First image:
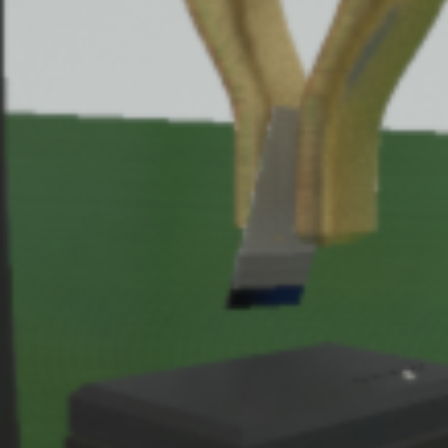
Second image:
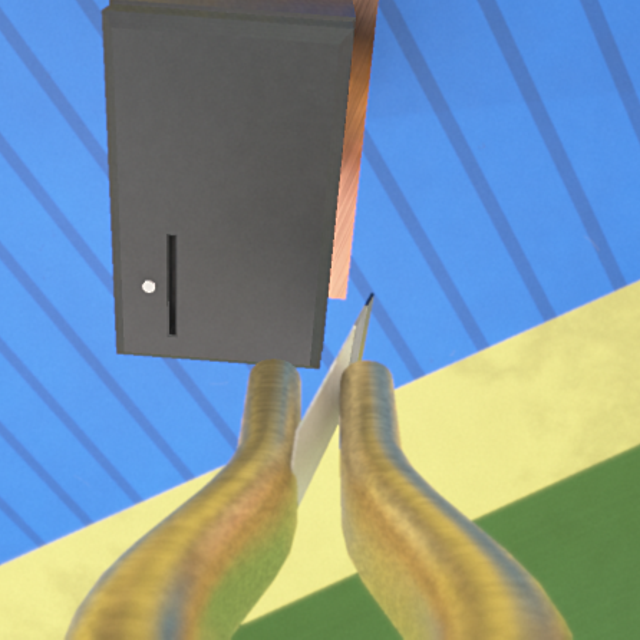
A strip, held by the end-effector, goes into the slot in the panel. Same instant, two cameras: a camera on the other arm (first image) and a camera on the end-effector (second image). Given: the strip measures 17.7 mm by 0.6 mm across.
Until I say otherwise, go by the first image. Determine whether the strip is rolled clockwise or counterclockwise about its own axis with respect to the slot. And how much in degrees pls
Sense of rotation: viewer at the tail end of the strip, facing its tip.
clockwise, 2.9 degrees

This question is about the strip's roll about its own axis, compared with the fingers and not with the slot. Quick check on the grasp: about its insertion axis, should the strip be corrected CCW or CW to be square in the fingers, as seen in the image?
CCW

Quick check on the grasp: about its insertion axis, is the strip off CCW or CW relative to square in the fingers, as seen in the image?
CW

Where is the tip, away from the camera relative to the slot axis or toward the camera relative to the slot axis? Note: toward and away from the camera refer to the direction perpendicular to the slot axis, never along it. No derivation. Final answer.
away

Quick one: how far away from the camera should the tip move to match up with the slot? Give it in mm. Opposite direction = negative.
-23

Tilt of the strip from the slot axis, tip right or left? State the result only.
left

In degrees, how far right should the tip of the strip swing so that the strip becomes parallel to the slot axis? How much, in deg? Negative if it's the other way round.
13.5

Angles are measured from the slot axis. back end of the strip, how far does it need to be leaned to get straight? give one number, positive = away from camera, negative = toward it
+11.2°

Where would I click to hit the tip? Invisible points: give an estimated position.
x=263, y=306

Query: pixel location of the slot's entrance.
x=389, y=373

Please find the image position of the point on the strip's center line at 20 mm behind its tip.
x=292, y=196

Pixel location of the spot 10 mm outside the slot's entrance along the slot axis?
x=393, y=309

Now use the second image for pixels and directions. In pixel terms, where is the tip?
x=363, y=341

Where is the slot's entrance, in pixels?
x=172, y=287

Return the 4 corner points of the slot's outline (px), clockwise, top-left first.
x=168, y=235, x=175, y=236, x=175, y=336, x=168, y=335

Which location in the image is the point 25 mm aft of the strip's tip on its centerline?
x=313, y=441

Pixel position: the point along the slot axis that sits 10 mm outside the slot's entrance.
x=160, y=320

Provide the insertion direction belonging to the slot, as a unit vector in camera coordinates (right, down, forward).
[0.03, -0.45, 0.89]

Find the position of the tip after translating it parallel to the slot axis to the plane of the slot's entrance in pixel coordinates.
x=362, y=320

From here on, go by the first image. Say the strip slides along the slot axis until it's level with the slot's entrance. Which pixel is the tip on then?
x=262, y=341
